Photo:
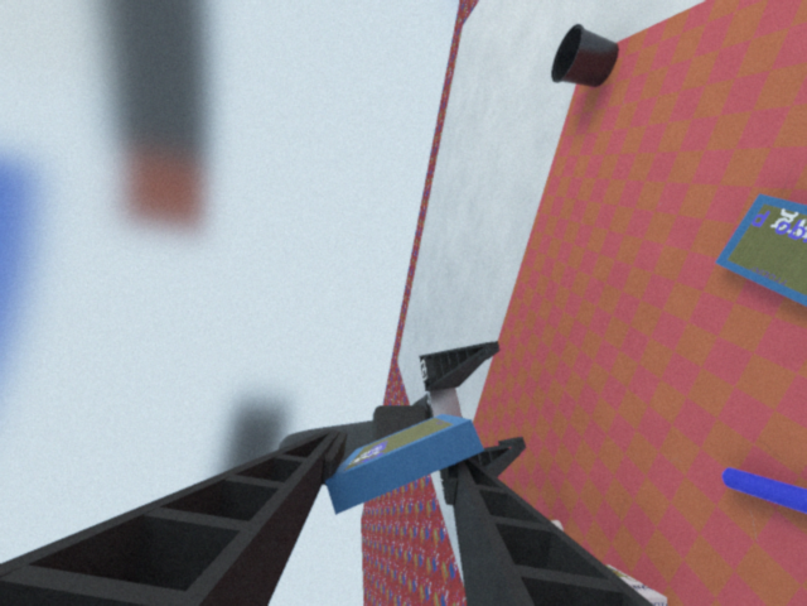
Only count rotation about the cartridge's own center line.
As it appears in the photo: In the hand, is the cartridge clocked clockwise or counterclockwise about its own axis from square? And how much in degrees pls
29.8° counterclockwise
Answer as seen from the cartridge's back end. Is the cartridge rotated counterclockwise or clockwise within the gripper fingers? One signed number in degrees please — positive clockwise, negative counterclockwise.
-29.8
